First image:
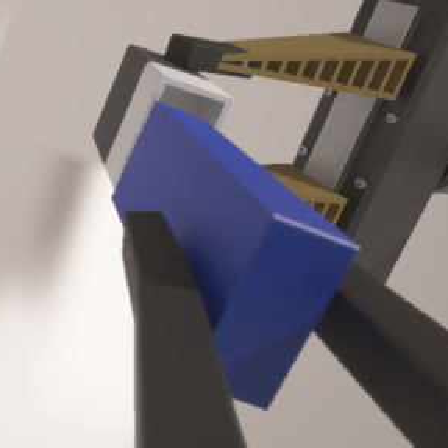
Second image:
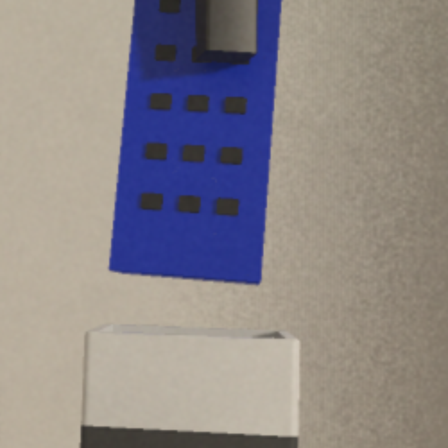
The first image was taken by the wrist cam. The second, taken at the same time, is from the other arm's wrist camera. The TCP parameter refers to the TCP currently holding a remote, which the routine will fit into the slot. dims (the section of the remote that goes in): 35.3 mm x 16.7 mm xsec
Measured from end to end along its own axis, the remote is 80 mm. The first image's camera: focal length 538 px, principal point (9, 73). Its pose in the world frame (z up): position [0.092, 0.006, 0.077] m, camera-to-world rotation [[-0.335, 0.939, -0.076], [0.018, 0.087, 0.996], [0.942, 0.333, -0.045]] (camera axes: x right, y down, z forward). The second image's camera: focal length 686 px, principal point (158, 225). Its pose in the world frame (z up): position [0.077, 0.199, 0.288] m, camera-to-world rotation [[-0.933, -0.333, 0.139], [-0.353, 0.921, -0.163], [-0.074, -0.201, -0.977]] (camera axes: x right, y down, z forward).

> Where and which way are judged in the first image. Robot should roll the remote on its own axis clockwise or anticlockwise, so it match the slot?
anticlockwise
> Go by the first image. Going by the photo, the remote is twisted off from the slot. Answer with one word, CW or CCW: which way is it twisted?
CW
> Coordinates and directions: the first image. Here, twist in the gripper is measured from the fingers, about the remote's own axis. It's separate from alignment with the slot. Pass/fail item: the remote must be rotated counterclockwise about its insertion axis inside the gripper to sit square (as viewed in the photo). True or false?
True
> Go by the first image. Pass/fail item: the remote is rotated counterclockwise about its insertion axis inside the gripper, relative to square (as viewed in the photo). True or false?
False
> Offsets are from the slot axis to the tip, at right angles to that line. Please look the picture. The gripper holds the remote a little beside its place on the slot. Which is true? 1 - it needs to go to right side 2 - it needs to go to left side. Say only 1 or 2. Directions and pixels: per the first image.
1
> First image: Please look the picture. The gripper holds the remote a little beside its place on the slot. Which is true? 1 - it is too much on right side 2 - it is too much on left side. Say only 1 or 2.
2
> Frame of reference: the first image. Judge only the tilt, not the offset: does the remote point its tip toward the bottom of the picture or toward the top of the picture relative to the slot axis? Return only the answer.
Down
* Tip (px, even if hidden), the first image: (155, 158)
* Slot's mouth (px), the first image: (172, 146)
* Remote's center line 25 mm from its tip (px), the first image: (178, 190)
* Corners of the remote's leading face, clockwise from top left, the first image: (155, 101), (201, 119), (156, 213), (111, 196)
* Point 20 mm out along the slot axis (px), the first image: (191, 171)
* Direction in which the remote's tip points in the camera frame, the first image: [0.02, -0.19, 0.98]
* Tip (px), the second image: (186, 278)
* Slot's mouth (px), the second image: (192, 331)
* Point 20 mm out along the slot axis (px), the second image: (195, 243)
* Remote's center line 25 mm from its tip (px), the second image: (195, 176)
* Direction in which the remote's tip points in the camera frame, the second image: [-0.09, 0.99, -0.10]
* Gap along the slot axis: 11.9 mm
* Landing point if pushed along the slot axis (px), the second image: (185, 328)
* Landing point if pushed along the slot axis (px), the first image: (146, 144)
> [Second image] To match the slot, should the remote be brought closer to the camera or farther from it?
Closer
